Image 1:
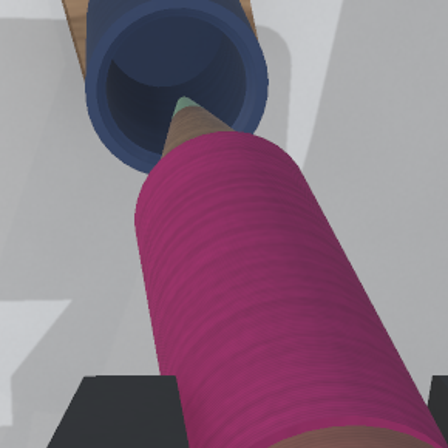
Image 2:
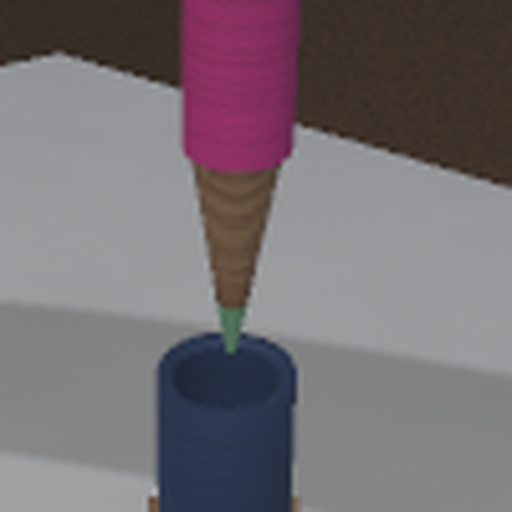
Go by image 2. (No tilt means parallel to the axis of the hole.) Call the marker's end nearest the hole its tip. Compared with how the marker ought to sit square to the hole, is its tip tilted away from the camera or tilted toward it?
Toward it
